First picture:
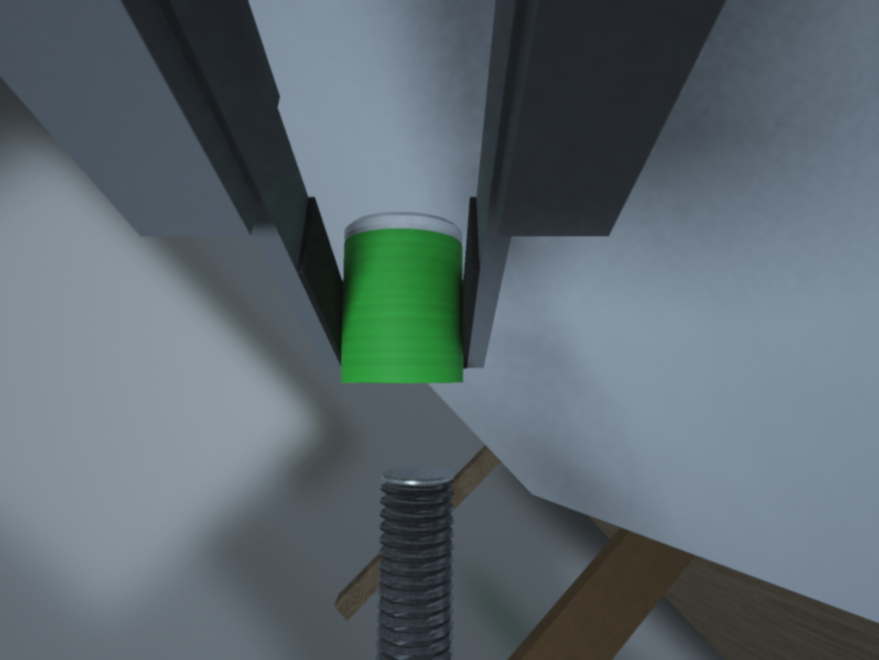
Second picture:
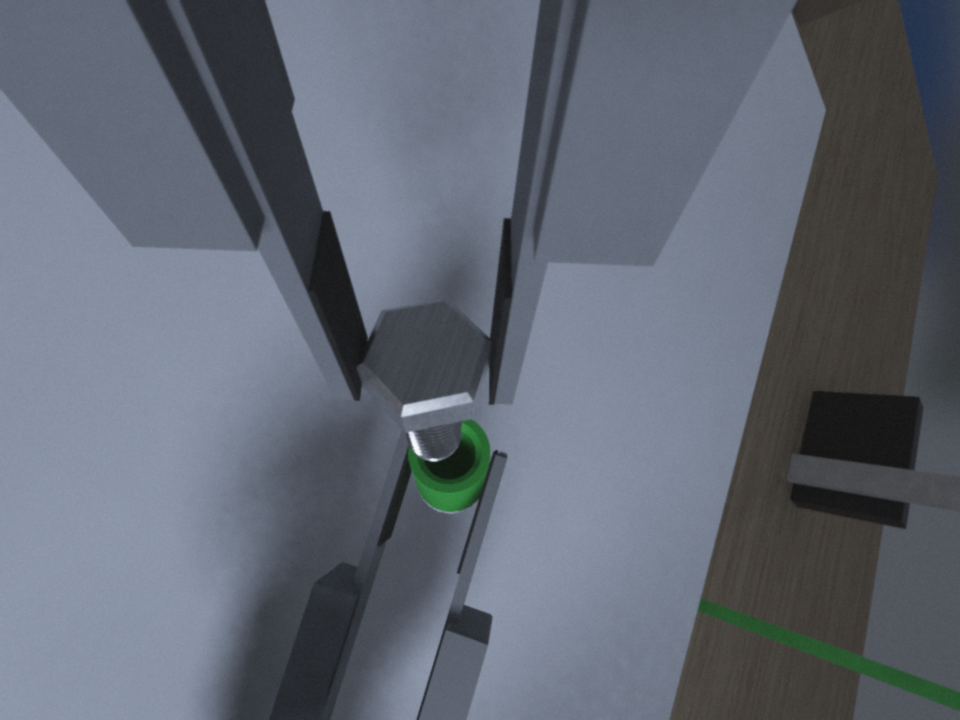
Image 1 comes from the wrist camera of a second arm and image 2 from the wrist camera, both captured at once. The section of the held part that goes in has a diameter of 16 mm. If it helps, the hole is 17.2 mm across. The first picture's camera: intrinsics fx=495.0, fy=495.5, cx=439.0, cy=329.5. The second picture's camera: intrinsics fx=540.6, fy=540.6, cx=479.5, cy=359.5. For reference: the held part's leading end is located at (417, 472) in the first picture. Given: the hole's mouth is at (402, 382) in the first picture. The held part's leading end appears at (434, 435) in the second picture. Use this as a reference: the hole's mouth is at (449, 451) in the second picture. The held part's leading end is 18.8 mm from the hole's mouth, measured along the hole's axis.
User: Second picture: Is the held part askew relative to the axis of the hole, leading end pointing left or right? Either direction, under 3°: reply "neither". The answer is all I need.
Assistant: neither
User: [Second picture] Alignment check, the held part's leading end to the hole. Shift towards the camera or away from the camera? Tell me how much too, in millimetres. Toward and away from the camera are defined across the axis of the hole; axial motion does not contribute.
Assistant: away, 0.4 mm
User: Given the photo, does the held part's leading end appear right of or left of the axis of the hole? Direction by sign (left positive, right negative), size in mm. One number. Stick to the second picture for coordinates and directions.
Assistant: 4.0
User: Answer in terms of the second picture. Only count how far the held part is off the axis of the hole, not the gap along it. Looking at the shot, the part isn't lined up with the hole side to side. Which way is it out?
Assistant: Left
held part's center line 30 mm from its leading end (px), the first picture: (415, 622)
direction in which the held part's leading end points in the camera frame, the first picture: [0.01, -0.99, 0.10]
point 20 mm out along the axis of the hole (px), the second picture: (447, 431)
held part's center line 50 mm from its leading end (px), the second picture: (426, 358)
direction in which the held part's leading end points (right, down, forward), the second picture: [-0.04, 0.45, 0.89]
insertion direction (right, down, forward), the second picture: [-0.03, 0.45, 0.89]
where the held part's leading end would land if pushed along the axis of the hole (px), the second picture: (437, 454)
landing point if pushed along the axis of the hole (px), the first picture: (418, 382)
